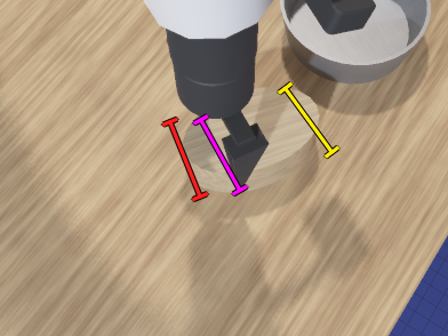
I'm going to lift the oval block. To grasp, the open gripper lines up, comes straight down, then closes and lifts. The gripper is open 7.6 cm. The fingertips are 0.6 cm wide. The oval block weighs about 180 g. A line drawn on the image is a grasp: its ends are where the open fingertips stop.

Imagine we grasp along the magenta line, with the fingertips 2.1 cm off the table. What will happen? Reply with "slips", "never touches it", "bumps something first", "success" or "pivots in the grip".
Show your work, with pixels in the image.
Open fingertips: (200, 119) and (239, 190)
Way in: clear.
The fingers overlap it by 2.0 cm from their tips.
Width at the pads: 6.7 cm
Once gripped, the pads press on it about 15° from head-on.
Weight: about 180 g
Center of mass: (251, 139), 3.1 cm horizontally from the middle of where it's gripped
The pads can hold that.
Answer: success
